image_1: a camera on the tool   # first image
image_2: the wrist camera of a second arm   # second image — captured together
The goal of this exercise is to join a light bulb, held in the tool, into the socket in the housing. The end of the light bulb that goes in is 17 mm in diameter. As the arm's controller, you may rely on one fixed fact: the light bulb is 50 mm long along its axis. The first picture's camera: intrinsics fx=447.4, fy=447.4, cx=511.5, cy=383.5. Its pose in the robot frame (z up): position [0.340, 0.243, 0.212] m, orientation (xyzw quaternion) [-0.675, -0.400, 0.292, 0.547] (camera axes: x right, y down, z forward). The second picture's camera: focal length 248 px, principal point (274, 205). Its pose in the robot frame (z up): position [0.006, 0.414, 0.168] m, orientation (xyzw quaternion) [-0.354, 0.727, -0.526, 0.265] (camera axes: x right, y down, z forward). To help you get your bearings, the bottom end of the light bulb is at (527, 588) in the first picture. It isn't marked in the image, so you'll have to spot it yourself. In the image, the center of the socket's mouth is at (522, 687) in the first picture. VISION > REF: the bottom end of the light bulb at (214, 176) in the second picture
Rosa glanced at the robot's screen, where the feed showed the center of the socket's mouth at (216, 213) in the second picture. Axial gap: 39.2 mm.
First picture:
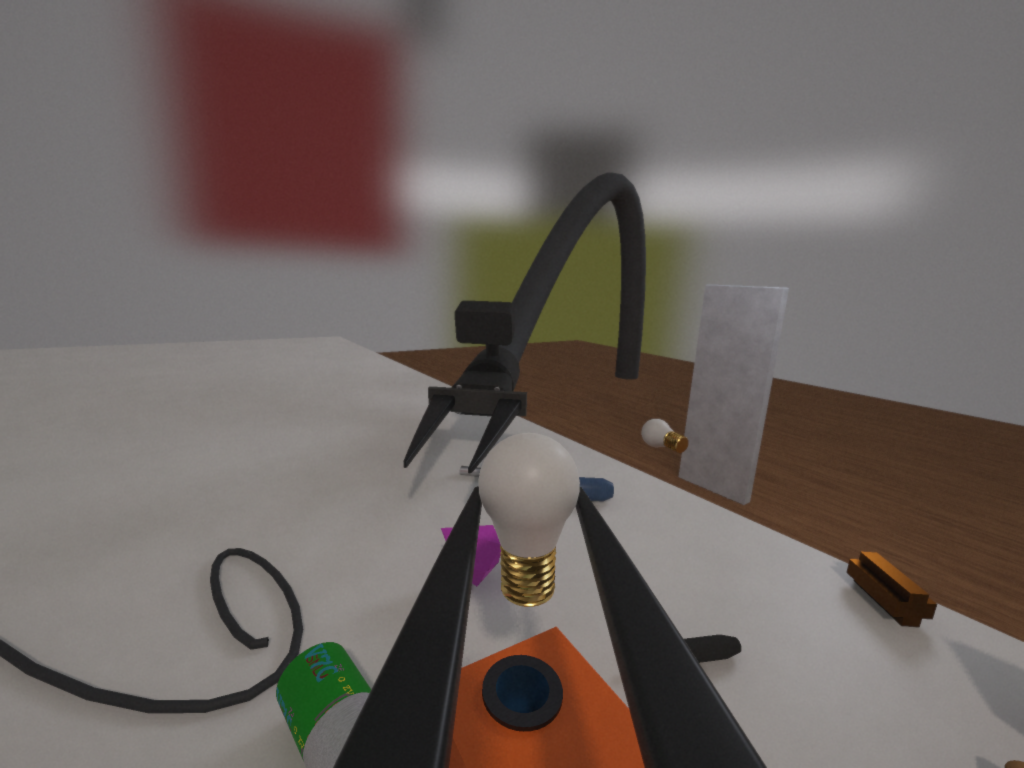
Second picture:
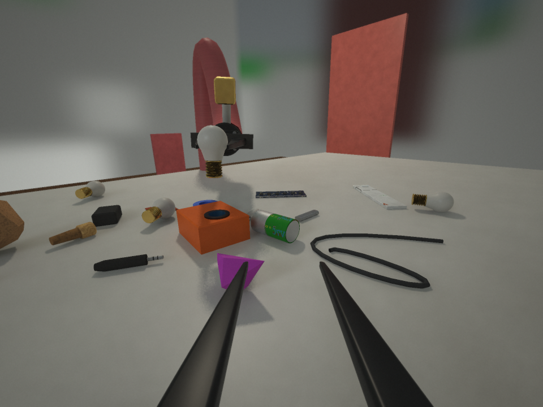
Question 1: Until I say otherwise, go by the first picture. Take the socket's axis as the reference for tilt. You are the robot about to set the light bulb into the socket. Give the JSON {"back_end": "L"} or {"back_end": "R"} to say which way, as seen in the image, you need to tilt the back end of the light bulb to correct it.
{"back_end": "R"}

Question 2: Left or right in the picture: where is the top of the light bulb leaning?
Left

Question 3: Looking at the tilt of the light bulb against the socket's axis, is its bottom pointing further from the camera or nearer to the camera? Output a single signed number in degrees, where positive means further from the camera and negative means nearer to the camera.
0.9

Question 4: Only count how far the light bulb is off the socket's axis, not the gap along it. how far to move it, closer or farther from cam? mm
farther, 2 mm

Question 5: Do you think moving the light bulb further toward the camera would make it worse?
Yes
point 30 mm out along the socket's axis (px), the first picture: (527, 610)
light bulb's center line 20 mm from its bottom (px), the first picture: (528, 531)
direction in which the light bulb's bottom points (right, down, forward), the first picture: [0.00, 0.97, 0.24]
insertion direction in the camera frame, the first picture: [-0.04, 0.97, 0.23]
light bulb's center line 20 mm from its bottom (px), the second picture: (213, 156)
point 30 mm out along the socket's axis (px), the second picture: (214, 186)
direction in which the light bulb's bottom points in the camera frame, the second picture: [-0.03, 0.96, 0.29]
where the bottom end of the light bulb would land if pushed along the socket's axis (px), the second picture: (217, 213)
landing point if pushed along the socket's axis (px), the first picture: (521, 692)

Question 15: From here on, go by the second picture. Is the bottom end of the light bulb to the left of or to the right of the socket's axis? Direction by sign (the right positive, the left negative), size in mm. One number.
1

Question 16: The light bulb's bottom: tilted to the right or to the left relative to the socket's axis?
left

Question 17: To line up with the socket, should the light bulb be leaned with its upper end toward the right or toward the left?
Its upper end should be leaned toward the left.
